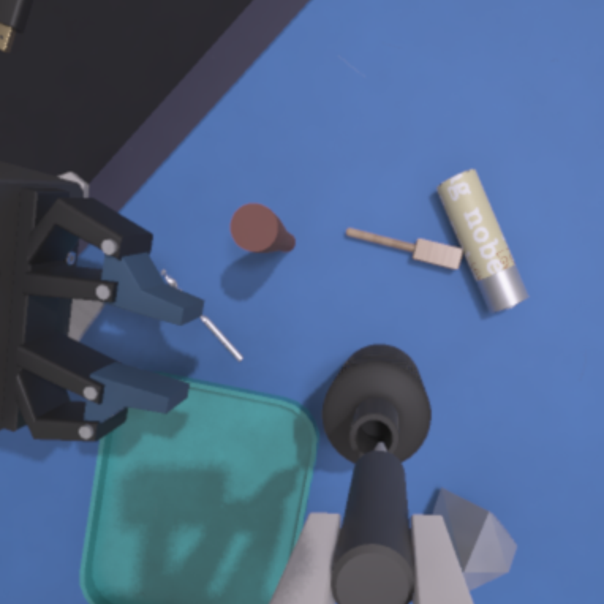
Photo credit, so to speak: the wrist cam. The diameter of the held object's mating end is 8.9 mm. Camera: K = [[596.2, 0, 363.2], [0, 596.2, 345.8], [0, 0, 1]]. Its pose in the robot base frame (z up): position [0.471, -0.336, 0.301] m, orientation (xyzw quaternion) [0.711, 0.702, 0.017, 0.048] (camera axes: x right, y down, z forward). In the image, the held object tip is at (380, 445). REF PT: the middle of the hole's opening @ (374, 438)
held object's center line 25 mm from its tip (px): (379, 469)
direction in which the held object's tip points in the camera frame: [0.04, -0.09, 0.99]
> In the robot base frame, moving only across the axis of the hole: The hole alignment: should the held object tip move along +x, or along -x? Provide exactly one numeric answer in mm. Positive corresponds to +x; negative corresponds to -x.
4
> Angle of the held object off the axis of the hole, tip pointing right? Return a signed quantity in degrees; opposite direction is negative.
0
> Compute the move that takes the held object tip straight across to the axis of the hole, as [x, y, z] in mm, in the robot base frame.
[3.8, -2.7, 0.0]
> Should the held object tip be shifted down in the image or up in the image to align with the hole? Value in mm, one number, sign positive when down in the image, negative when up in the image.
4
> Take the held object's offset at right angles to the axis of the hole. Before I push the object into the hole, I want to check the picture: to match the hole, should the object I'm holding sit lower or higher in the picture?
lower
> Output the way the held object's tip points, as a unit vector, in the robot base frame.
[0.00, 0.00, -1.00]
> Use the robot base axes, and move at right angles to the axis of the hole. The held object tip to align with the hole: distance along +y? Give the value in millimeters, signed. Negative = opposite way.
-3
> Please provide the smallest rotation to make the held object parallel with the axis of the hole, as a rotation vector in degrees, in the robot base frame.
[0, 0, 0]
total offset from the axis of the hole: 5 mm
